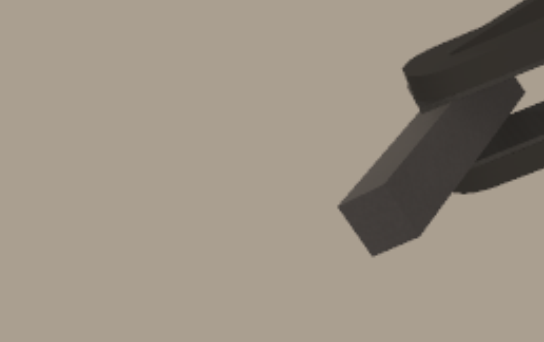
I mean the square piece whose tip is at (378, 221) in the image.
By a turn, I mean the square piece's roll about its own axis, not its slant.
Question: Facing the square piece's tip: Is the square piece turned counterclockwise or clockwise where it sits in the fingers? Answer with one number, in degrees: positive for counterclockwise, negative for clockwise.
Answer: 15

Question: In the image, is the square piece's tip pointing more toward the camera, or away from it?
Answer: toward
